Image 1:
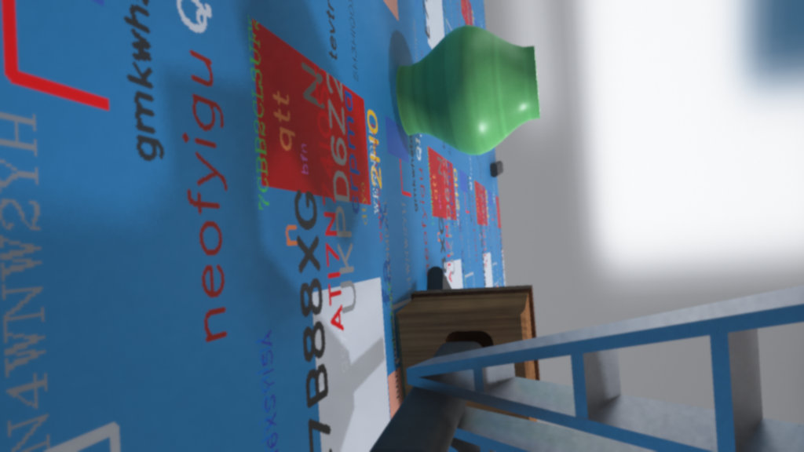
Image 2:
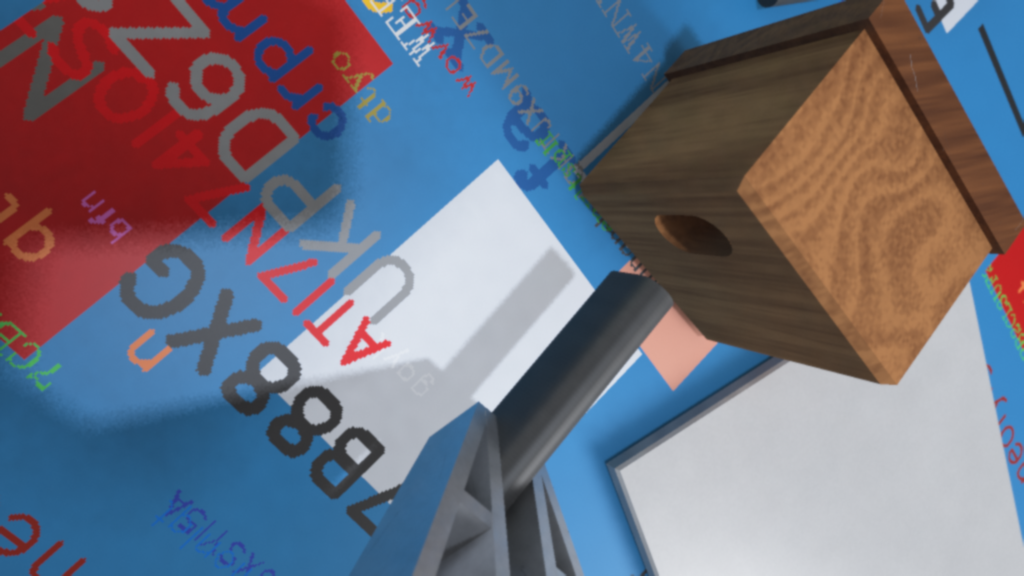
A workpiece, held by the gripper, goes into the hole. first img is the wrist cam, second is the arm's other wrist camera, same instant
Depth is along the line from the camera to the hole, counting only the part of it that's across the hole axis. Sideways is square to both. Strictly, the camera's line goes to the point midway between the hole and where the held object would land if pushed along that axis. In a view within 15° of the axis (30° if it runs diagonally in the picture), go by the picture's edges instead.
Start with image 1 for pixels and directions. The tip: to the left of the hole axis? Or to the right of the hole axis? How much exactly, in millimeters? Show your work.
Tip at (461, 353), hole at (468, 344)
Gap along the axis ≈ 11.2 mm
Pushed straight in, it lands at (466, 342)
Its miss has a component of 2.9 px to the left
Scale that way ≈ 3.38 px/mm
Offset = 2.9 / 3.38 = 0.9 mm
Final answer: Left, 0.9 mm

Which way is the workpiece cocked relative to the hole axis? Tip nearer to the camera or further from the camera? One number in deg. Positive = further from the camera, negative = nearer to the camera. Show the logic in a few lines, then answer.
If it were straight, the workpiece would be seen about 19° from end-on
It's seen about 19° from end-on
Its rear end leans 19 - 19 = 0°
Final answer: 0
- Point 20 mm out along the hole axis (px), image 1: (458, 365)
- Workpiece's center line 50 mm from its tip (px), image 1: (422, 426)
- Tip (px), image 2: (640, 288)
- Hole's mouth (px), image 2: (691, 235)
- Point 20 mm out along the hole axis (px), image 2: (607, 338)
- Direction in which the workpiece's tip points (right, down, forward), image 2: [0.65, -0.73, 0.21]
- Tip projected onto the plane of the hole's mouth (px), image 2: (686, 231)
